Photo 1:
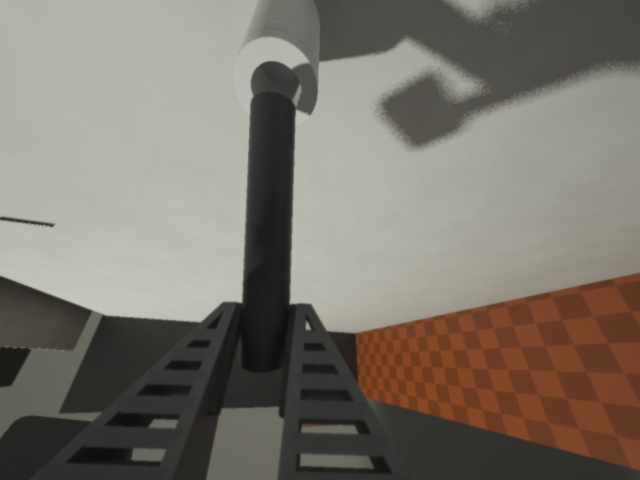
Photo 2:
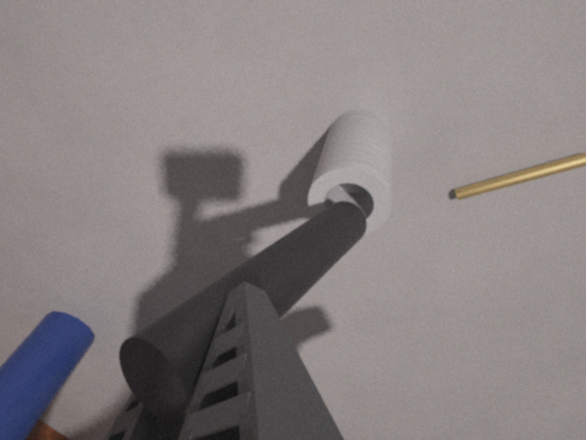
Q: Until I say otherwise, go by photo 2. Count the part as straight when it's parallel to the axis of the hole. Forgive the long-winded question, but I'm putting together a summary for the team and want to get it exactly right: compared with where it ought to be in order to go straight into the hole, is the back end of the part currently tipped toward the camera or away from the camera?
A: Toward
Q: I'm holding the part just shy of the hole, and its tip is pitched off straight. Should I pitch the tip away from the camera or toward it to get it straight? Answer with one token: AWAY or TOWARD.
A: TOWARD
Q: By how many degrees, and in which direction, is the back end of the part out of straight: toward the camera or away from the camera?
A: 16°, toward the camera
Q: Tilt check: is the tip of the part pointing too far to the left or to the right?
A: right
